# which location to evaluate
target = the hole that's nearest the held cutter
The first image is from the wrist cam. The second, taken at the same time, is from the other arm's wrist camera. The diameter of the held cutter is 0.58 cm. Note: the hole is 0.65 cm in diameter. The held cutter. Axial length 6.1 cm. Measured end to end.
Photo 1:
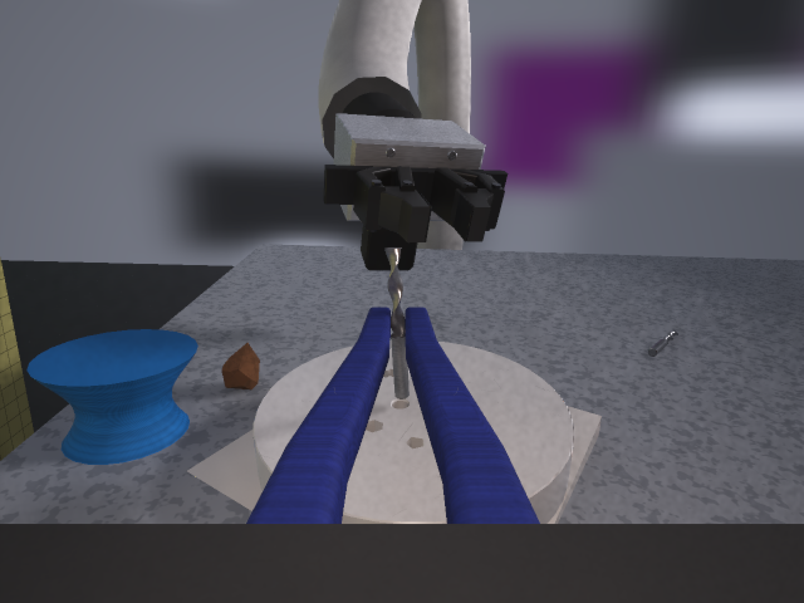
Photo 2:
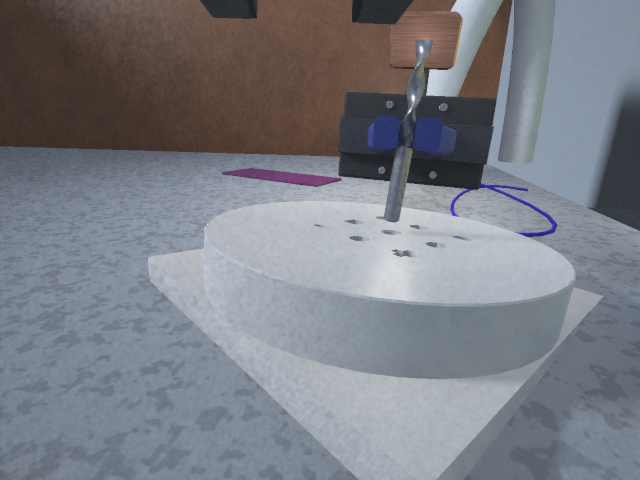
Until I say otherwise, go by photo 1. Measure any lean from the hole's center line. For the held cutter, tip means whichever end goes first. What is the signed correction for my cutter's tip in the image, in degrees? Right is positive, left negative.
-3°

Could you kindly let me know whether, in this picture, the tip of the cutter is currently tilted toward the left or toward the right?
The tip is tilted toward the right.

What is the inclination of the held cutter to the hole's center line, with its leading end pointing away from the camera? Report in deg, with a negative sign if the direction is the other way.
0

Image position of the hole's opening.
(400, 403)

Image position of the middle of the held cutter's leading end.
(402, 396)

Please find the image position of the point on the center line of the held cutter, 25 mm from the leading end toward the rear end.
(398, 339)

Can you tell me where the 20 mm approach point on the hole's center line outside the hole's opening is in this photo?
(400, 359)

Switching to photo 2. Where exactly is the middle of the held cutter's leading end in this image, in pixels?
(390, 220)

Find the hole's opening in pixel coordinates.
(391, 232)

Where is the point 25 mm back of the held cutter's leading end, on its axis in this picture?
(403, 152)

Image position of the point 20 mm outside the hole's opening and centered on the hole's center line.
(398, 178)

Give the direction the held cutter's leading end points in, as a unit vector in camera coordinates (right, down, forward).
[-0.13, 0.95, 0.27]

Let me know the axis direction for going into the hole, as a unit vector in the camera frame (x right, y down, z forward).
[-0.07, 0.96, 0.27]

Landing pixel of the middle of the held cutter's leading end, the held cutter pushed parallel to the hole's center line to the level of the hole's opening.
(389, 231)

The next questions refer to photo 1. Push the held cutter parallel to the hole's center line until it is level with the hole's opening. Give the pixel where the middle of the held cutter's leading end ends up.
(402, 405)

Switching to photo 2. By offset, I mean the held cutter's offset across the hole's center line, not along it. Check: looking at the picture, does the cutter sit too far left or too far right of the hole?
Too far left

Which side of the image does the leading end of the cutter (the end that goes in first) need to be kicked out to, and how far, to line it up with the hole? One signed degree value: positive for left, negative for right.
-3°

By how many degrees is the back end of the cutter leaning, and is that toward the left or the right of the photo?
3°, toward the right.
